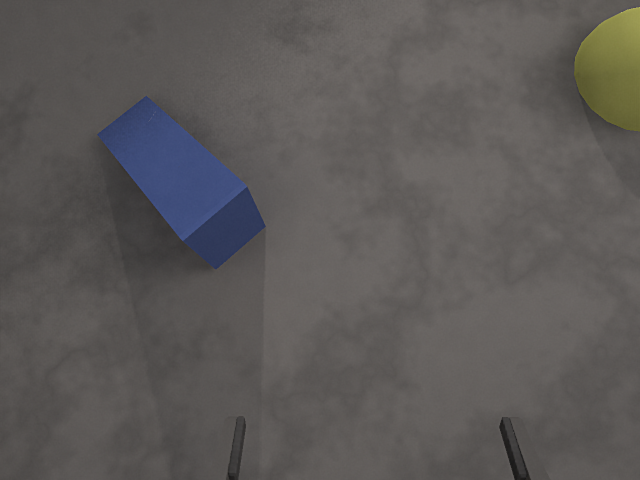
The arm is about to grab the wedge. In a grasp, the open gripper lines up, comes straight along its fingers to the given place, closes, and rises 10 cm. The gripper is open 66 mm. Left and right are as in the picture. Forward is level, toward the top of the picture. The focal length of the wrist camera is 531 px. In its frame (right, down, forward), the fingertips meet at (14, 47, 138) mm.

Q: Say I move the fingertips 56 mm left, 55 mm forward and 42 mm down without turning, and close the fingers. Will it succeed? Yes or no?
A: No
